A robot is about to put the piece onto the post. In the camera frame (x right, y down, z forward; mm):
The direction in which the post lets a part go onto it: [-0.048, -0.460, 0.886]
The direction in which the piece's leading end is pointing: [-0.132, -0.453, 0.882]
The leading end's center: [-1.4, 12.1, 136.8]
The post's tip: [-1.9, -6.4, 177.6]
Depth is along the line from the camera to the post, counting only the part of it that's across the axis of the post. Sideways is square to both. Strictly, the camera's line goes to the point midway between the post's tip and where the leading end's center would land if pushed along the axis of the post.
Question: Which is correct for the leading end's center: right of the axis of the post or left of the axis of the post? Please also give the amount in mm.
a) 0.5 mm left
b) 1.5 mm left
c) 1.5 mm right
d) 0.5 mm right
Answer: b
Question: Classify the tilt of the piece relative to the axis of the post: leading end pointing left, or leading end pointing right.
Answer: Left
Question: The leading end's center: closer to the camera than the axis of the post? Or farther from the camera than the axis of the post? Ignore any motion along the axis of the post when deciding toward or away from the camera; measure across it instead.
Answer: Closer
